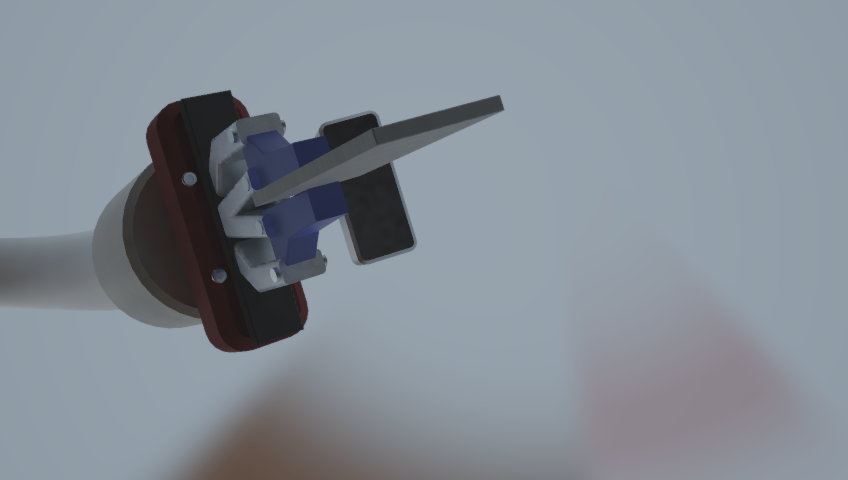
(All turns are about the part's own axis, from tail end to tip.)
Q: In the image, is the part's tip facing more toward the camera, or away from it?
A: toward
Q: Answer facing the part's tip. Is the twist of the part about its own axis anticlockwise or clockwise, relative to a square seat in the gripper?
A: anticlockwise
